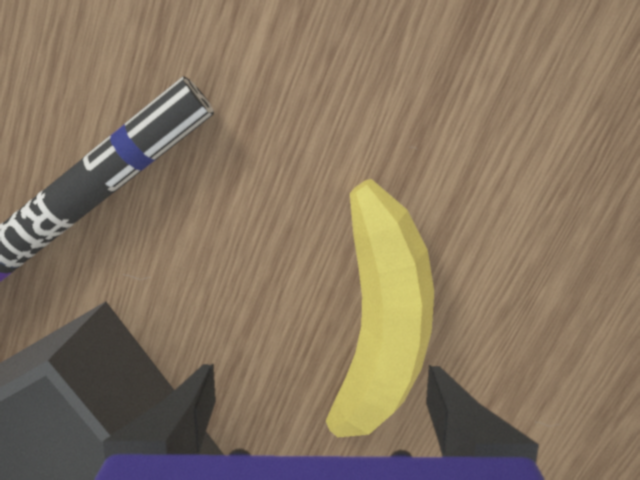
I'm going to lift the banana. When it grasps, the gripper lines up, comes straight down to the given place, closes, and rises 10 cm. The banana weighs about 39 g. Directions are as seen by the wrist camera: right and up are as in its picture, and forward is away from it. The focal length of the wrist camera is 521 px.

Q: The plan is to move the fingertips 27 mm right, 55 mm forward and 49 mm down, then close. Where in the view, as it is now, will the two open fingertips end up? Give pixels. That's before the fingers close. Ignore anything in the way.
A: (306, 462) and (465, 463)

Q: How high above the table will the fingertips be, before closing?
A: 13 mm

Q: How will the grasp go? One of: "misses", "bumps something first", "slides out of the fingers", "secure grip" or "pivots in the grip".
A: misses

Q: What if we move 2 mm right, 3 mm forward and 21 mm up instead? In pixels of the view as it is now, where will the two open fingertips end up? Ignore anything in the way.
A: (222, 315) and (430, 316)
